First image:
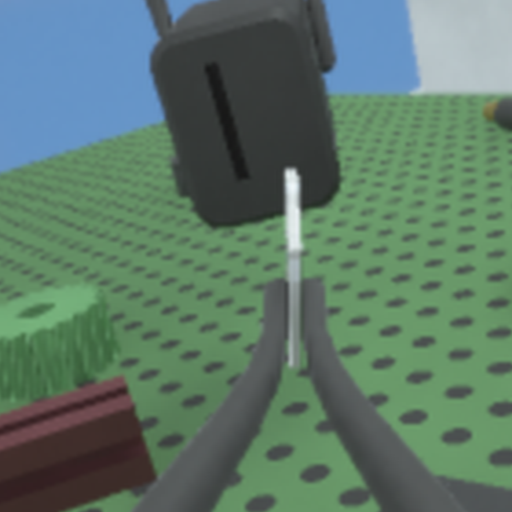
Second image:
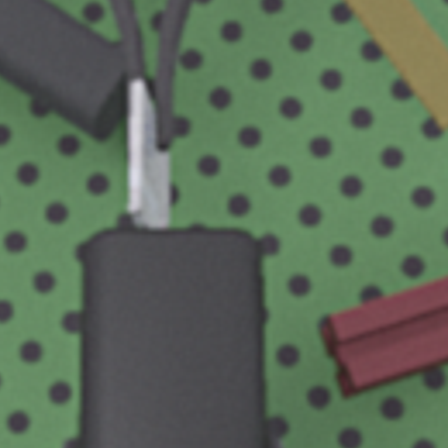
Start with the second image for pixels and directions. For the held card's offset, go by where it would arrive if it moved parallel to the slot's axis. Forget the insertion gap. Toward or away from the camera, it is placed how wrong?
Too far away from the camera
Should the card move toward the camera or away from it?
toward
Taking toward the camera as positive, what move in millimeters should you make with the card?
20.0 mm
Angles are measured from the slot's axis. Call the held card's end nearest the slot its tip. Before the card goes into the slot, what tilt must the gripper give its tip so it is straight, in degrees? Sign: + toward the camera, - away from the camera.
-8°
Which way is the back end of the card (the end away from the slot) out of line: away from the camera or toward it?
Away from the camera
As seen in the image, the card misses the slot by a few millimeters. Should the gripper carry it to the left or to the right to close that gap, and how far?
To the right, 8.7 mm
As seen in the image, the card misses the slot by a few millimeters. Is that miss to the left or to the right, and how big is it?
To the left, 8.7 mm
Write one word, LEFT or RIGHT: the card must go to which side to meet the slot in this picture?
RIGHT
